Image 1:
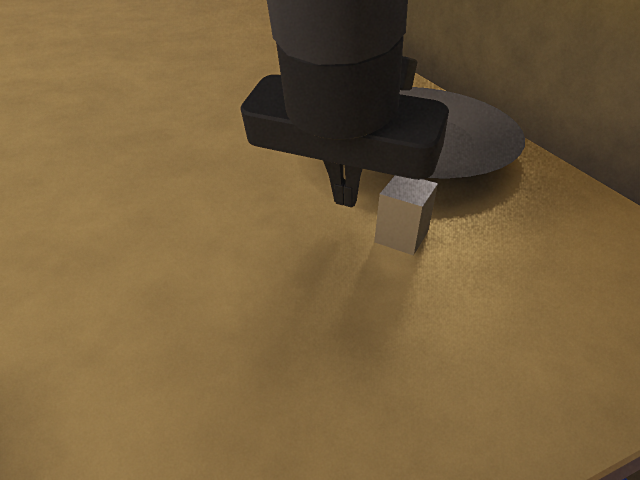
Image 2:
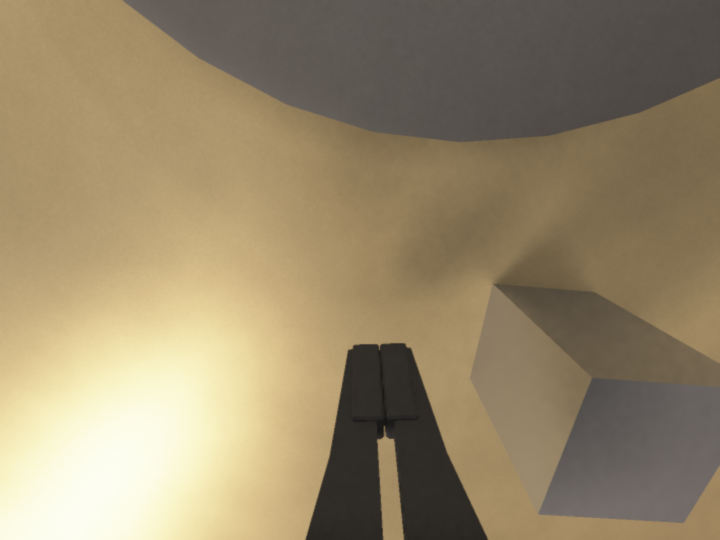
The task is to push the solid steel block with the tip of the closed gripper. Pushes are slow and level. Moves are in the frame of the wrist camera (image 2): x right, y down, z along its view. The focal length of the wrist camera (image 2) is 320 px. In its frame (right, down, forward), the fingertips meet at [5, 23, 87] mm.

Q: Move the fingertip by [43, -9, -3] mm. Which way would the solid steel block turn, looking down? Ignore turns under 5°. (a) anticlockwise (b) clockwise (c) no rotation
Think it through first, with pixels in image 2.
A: The push goes from [379, 353] to [545, 321].
In image 2, it goes mostly right.
The center of mass is at [571, 382]. Projected to the push's height, it's at [556, 366].
The push's line passes above the center of mass.
Pushing right, above the center of mass, turns it clockwise.
Answer: b
